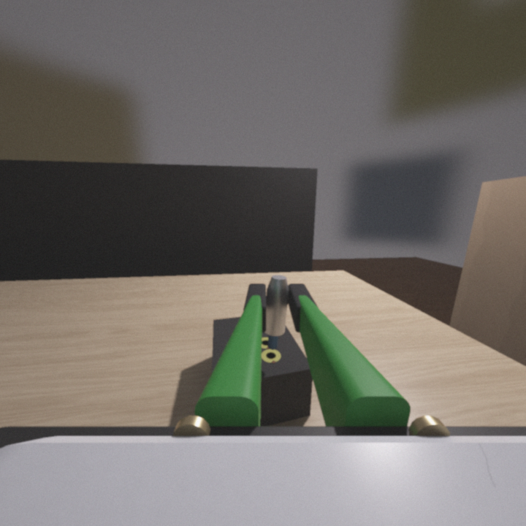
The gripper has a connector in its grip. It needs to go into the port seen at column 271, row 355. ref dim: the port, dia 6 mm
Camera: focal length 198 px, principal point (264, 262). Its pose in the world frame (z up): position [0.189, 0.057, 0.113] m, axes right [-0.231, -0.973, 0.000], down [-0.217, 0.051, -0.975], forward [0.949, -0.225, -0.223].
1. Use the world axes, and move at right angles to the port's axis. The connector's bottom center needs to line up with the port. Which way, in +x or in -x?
+x
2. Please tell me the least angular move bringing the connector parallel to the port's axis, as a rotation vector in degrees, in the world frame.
[-4, 1, 0]
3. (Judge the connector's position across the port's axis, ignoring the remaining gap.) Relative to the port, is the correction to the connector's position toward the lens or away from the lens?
Away from the lens
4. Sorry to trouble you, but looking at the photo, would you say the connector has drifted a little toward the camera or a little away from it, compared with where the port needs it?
toward
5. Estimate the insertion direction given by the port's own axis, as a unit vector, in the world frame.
[0.00, 0.00, -1.00]
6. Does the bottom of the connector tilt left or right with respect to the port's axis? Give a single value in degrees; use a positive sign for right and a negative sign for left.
-4
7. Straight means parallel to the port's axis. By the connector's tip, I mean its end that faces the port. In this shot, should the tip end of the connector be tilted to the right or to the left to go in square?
It should be tilted to the right.
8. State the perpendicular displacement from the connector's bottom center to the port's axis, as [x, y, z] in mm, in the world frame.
[7.1, -1.3, 0.0]
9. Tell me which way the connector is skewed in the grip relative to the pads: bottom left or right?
Left
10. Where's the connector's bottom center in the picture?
(272, 347)
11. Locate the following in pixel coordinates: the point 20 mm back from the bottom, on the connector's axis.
(275, 314)
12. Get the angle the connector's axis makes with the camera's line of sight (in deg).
54
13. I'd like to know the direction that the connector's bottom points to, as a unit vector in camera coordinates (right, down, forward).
[-0.08, 0.97, 0.22]
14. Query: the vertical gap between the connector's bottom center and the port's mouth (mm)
10.7
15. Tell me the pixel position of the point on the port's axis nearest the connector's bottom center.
(271, 339)
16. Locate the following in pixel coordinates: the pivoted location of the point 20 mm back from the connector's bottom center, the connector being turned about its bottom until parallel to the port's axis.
(272, 314)
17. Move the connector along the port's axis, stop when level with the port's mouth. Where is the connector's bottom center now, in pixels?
(272, 364)
